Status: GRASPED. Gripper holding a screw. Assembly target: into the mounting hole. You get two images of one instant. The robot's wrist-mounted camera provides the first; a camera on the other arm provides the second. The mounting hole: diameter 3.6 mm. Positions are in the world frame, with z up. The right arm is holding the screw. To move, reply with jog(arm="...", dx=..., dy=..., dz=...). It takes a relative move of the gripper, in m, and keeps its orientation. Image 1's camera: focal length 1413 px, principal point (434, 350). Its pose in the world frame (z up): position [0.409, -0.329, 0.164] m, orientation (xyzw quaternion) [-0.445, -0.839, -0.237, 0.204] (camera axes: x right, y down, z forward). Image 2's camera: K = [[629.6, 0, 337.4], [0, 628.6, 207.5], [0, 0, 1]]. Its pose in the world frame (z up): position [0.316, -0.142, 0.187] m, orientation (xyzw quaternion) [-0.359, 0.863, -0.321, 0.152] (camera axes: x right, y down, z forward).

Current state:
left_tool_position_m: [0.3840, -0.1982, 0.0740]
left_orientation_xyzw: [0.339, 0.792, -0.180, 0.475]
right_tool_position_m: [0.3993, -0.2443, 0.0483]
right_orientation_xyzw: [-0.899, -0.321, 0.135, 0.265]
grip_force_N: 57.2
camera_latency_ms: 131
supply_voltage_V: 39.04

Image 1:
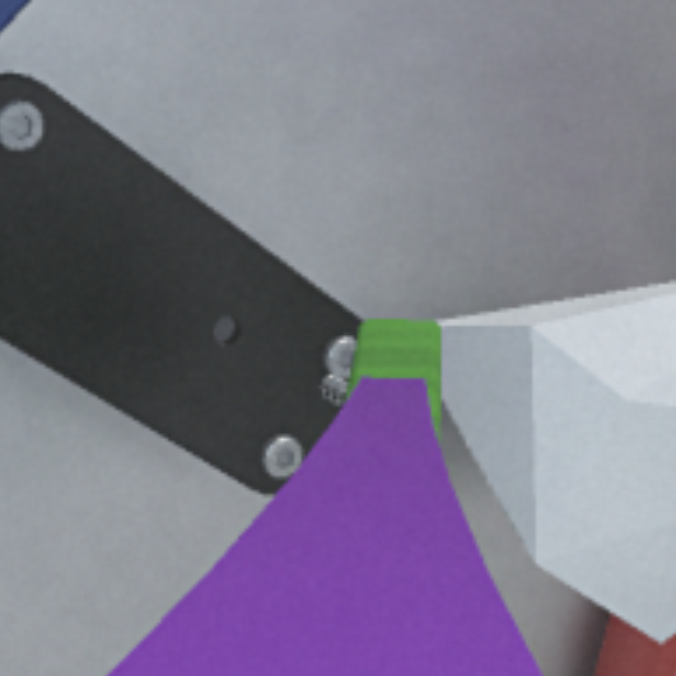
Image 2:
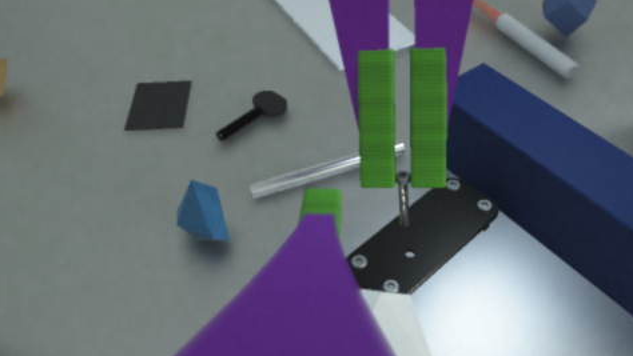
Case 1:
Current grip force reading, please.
57.2 N
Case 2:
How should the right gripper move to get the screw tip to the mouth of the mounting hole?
jog(arm="right", dx=-0.0001, dy=-0.0042, dz=-0.0195)
